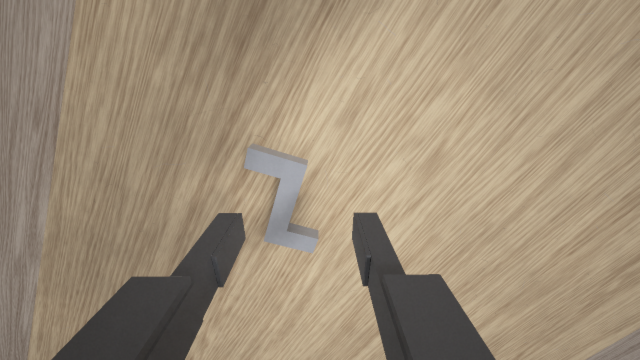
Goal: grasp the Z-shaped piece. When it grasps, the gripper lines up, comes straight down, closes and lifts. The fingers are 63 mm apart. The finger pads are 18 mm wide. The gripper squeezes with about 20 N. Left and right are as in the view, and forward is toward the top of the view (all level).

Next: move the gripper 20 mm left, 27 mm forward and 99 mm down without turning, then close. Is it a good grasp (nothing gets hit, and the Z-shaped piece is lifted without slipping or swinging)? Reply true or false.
false

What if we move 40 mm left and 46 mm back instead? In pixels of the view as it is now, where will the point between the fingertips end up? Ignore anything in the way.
[241, 284]

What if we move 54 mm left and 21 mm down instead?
[219, 207]

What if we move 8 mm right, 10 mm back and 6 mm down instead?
[312, 233]

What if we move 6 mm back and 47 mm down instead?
[303, 197]
